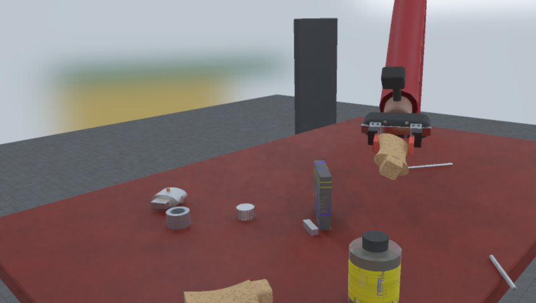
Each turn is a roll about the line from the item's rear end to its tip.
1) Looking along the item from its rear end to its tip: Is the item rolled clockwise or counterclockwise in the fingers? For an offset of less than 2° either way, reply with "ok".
counterclockwise
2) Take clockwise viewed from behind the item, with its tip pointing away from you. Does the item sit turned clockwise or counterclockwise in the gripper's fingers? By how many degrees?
26° counterclockwise
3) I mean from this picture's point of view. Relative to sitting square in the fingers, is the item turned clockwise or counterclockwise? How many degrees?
26° clockwise
